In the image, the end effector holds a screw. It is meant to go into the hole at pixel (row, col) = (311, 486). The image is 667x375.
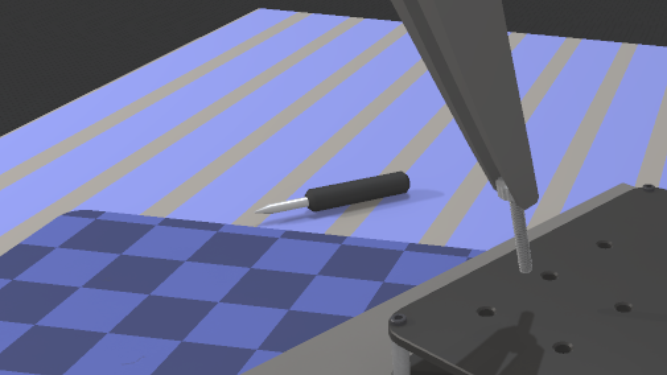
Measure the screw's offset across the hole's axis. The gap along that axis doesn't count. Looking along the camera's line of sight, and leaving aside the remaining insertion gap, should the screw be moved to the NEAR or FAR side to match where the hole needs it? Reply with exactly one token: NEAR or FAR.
NEAR
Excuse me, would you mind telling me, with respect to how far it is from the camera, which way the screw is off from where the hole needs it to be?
Too far from the camera
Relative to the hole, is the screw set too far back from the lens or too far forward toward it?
Too far back from the lens, 3.6 mm.
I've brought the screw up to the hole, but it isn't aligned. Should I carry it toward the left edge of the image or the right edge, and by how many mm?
The left edge, 11.7 mm
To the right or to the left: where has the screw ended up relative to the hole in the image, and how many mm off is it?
To the right, 11.7 mm
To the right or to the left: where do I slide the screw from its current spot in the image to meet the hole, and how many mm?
To the left, 11.7 mm
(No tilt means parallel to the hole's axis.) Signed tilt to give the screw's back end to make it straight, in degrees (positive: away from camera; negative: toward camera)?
+5°
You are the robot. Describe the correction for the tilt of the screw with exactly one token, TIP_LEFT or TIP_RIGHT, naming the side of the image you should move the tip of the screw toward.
TIP_LEFT
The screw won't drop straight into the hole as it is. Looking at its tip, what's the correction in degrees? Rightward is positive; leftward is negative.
-8°
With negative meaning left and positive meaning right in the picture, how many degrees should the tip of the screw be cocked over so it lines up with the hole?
-8°
